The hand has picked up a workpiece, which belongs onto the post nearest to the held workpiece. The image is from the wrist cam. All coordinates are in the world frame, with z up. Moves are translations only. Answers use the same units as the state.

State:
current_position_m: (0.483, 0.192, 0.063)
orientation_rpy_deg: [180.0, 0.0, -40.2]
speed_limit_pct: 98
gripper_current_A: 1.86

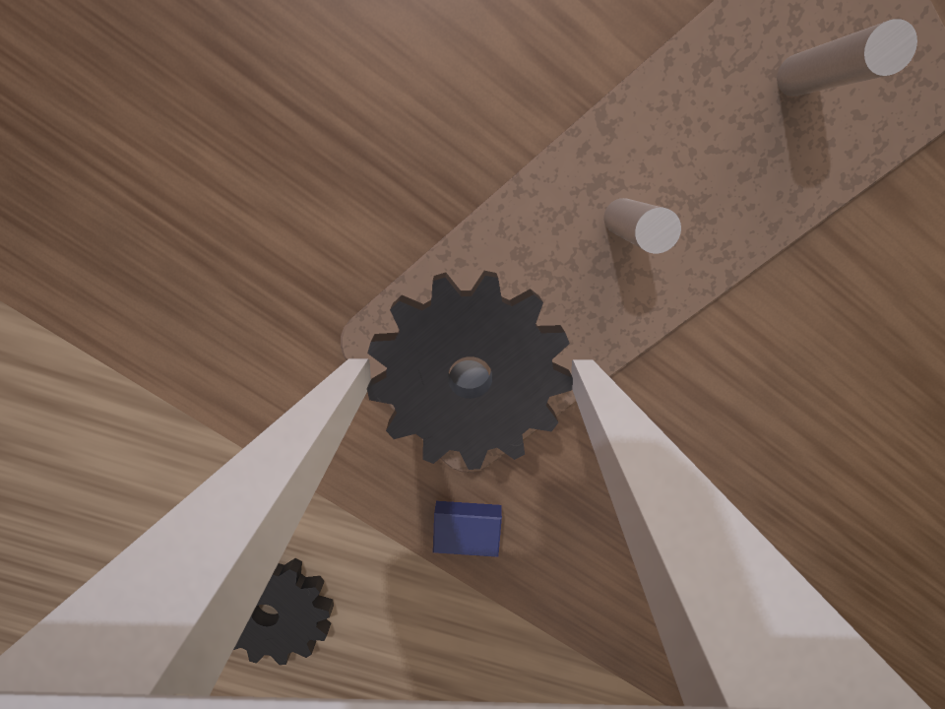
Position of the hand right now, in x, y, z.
(0.483, 0.192, 0.063)
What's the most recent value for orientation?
[180.0, 0.0, -40.2]
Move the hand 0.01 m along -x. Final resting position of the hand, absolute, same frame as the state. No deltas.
(0.473, 0.192, 0.063)
